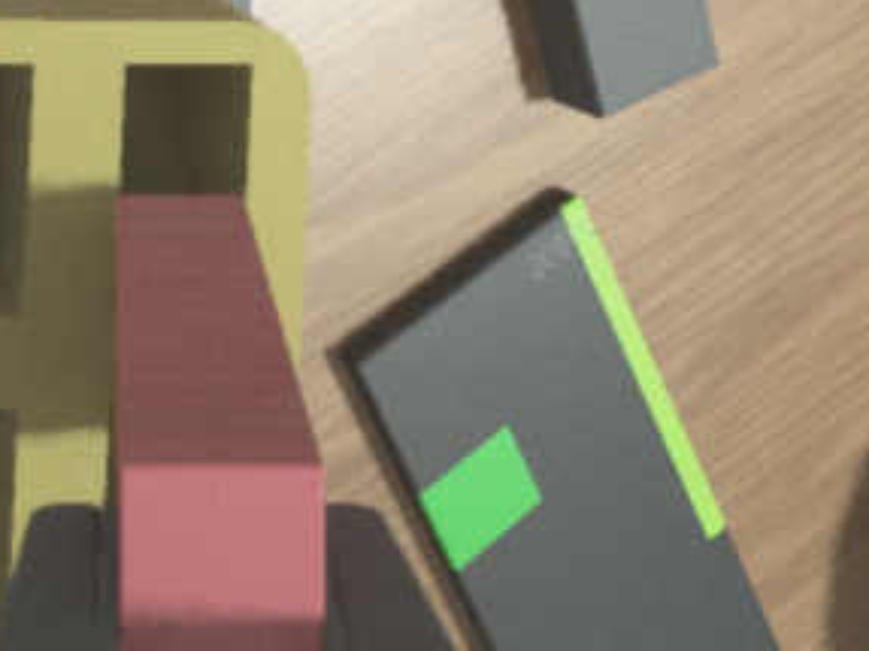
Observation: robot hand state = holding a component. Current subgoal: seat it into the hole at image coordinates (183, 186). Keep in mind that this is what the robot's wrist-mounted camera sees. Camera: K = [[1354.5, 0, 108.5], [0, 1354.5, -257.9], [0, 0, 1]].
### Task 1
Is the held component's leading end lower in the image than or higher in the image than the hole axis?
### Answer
lower

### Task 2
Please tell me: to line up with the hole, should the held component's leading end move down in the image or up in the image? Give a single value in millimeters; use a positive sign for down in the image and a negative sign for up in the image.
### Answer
-15.2

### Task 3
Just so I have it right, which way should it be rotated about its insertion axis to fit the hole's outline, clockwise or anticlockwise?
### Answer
Clockwise

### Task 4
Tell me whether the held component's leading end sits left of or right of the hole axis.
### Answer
left

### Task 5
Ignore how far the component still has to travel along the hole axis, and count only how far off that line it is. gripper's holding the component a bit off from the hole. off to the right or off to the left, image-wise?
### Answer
to the left

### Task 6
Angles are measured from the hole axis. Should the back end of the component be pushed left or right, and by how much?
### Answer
Right, 12°

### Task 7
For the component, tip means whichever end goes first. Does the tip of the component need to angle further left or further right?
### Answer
Further left
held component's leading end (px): [179, 315]
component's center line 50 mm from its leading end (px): [207, 546]
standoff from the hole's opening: 4.4 mm
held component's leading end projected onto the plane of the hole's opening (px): [170, 302]
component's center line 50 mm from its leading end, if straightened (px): [318, 536]
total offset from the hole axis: 15.3 mm
